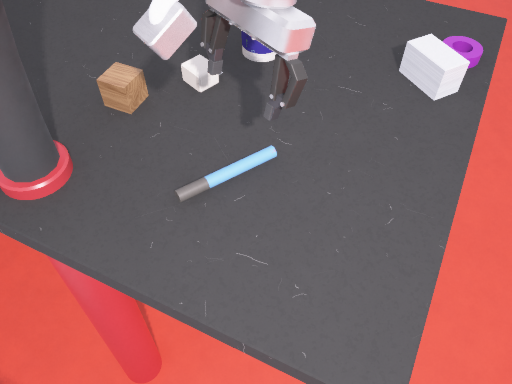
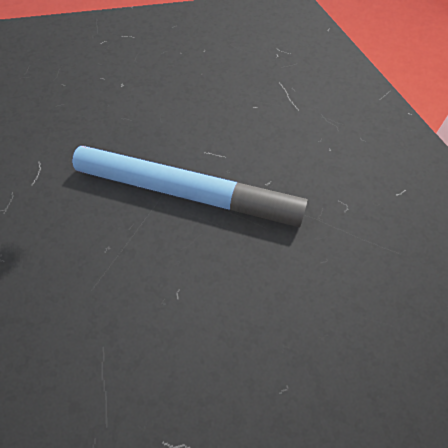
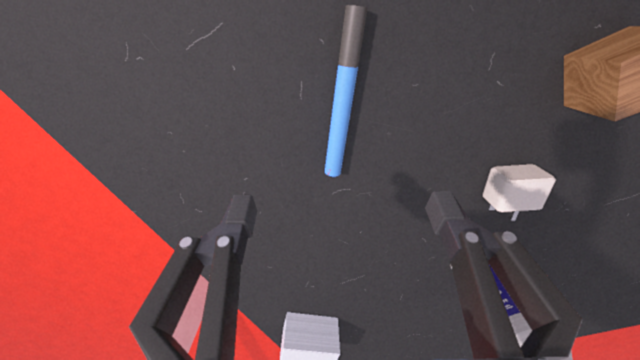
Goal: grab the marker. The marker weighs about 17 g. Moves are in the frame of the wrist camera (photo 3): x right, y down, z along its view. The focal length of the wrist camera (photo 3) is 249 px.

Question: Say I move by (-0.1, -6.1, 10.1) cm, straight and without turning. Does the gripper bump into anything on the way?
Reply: No
